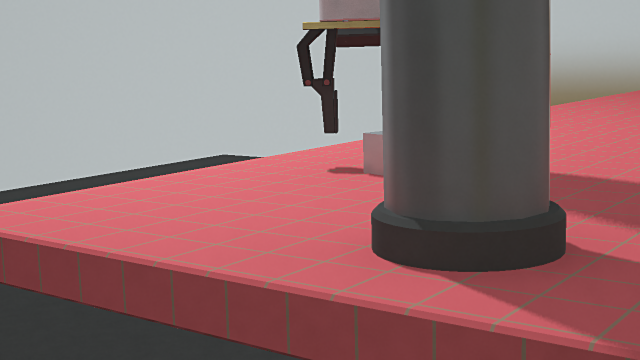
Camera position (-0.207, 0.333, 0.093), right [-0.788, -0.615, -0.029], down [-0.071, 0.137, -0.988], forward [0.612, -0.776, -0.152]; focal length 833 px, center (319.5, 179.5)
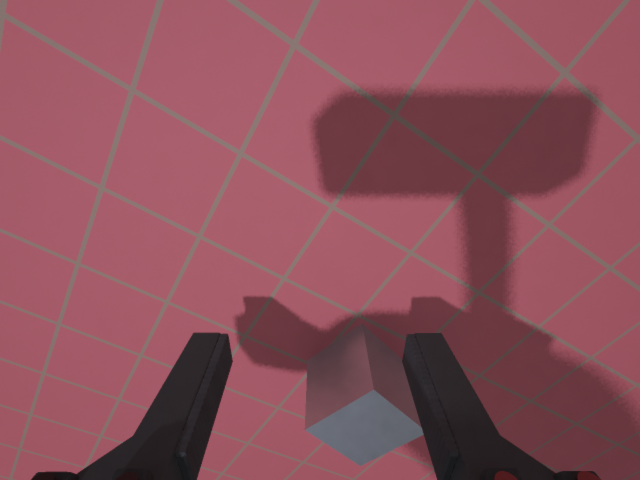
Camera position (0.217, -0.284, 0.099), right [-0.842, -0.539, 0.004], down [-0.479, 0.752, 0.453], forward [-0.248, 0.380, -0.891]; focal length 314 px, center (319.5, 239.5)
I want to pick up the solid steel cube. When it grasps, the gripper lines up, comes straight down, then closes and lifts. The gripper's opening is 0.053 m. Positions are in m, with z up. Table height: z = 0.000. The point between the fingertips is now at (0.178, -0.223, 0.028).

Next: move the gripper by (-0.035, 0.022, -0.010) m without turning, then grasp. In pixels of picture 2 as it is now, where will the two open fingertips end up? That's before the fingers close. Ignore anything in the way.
(295, 398) and (431, 398)

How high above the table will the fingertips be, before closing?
0.018 m

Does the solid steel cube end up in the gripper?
Yes

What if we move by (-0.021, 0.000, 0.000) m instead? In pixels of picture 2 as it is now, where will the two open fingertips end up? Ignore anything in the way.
(290, 373) and (454, 373)

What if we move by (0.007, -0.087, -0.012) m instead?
(381, 58) and (611, 59)

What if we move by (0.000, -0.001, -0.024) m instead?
(248, 296) and (389, 296)

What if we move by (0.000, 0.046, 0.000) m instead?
(176, 426) and (322, 426)
